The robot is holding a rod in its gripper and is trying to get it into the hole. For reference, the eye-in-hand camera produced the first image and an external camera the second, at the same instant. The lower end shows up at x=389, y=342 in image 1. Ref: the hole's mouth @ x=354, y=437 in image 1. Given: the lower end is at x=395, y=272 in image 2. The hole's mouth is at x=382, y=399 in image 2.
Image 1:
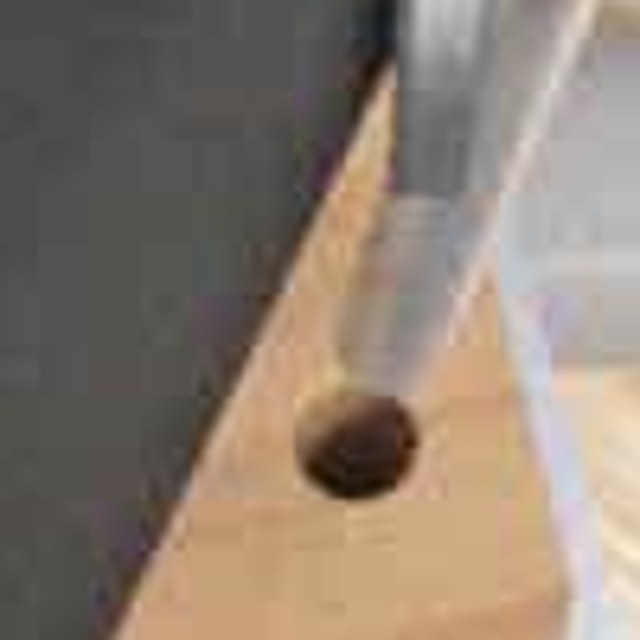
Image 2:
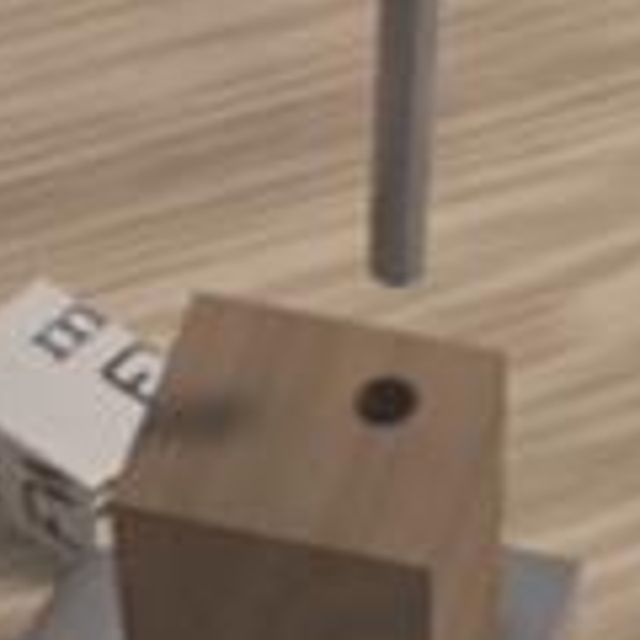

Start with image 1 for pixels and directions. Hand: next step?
Tilt the rod's tail end 7.5 degrees to the left, pivoting on its lower end. Move the rod 2 mm to the left and 1 mm further from the camera. Then slide it straight in.
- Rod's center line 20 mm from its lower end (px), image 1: x=459, y=160
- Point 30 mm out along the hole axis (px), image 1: x=358, y=197
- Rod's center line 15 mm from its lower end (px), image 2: x=403, y=127
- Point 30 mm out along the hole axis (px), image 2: x=379, y=147
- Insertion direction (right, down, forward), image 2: [0.00, 0.51, 0.86]
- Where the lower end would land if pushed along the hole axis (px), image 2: x=396, y=391
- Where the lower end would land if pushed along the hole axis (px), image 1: x=384, y=450
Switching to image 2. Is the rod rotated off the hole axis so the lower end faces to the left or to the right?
Left
